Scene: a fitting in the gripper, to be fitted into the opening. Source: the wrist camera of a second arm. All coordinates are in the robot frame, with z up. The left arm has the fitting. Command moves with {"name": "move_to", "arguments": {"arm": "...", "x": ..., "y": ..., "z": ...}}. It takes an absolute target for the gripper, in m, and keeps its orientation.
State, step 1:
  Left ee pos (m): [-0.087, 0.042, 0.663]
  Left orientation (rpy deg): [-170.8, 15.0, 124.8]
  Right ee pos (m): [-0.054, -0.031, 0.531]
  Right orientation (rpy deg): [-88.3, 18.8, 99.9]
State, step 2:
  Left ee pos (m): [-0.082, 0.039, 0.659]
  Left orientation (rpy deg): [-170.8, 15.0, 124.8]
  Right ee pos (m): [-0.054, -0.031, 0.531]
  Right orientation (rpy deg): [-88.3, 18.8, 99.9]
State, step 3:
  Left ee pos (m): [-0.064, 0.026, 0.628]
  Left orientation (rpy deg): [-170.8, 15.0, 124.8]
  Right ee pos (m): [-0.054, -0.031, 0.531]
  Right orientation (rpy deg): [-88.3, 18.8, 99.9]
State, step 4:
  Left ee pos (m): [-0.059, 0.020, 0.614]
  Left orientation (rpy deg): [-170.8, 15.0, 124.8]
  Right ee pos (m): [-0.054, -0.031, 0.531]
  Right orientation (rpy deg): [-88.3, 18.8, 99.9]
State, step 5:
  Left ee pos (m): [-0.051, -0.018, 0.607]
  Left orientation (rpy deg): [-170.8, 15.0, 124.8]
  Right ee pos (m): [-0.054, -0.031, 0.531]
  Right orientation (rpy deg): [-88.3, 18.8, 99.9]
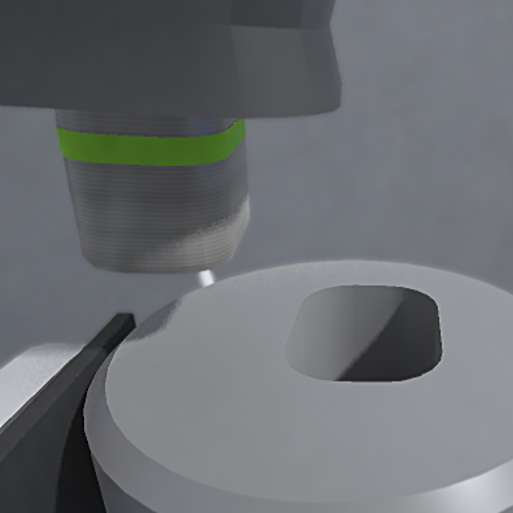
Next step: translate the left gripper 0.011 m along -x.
{"name": "move_to", "arguments": {"arm": "left", "x": -0.062, "y": -0.018, "z": 0.607}}
